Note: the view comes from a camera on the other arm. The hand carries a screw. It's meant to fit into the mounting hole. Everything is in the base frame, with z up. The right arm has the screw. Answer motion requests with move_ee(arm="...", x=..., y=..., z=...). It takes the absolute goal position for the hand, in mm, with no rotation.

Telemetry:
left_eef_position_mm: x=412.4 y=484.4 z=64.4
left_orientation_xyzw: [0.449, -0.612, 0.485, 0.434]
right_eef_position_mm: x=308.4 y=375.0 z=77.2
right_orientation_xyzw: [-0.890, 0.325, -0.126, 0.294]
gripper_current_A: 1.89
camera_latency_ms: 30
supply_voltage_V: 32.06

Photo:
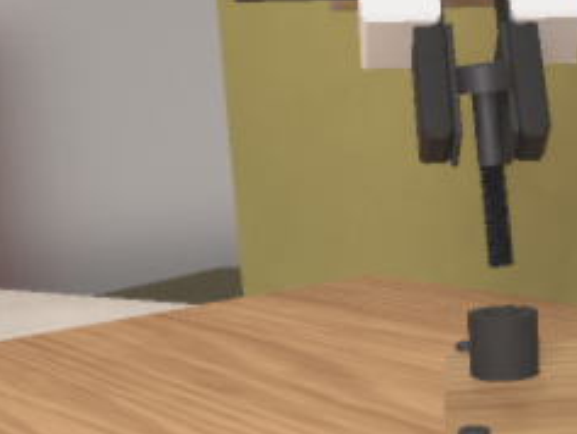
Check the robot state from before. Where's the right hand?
x=308.4 y=375.0 z=77.2
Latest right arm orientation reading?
[-0.890, 0.325, -0.126, 0.294]
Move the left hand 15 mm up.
move_ee(arm="left", x=412.4, y=484.4, z=79.4)
